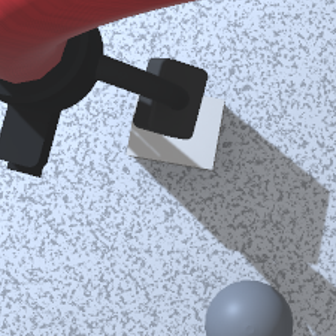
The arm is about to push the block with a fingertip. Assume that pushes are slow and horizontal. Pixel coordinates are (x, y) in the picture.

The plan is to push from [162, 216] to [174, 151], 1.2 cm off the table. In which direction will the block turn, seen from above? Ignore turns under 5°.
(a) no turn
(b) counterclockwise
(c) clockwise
a
